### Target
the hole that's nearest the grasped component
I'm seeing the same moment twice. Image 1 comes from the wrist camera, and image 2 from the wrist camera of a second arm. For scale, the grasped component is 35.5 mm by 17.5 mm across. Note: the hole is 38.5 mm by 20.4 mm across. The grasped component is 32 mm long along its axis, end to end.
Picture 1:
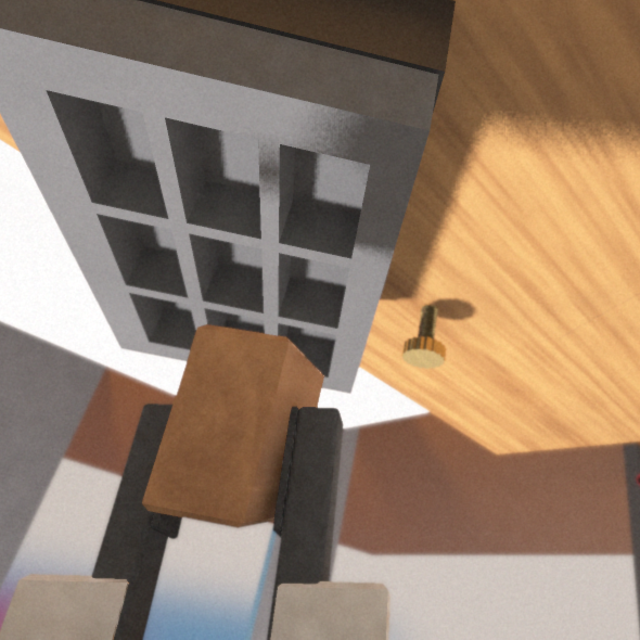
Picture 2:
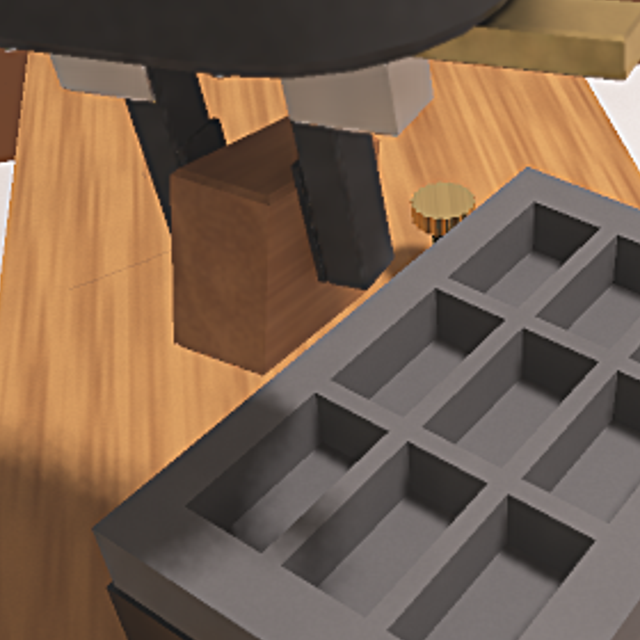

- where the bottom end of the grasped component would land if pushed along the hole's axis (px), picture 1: (312, 210)
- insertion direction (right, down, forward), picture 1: [0.13, -0.80, 0.59]
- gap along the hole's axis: 39.1 mm
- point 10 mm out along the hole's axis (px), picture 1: (310, 239)
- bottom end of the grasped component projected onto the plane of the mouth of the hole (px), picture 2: (302, 466)
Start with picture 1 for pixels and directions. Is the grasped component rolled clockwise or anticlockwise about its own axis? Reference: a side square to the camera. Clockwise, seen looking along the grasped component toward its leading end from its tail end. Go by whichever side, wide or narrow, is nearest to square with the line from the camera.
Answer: anticlockwise
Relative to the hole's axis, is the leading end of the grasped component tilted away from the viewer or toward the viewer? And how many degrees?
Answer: toward, 14°
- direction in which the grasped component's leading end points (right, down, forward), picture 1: [0.17, -0.91, 0.37]
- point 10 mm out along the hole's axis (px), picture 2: (283, 433)
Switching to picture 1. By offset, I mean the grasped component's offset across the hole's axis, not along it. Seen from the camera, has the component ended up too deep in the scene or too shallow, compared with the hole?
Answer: Too deep
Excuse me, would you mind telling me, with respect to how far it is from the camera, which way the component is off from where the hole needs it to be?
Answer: Too far from the camera
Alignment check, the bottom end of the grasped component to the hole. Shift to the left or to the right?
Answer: right
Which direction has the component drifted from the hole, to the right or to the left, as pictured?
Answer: It has drifted to the left.
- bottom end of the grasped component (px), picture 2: (276, 320)
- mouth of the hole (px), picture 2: (290, 467)
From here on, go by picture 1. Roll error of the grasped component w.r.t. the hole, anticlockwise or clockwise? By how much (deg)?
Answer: anticlockwise, 11°
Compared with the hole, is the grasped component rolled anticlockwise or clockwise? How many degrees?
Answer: anticlockwise, 11°
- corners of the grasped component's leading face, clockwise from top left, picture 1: (206, 324), (286, 337), (320, 371), (257, 361)
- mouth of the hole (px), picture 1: (319, 207)
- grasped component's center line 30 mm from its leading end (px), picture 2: (281, 162)
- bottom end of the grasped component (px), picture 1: (270, 350)
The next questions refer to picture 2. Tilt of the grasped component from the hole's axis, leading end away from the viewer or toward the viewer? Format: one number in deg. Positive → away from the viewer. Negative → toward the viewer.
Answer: -9
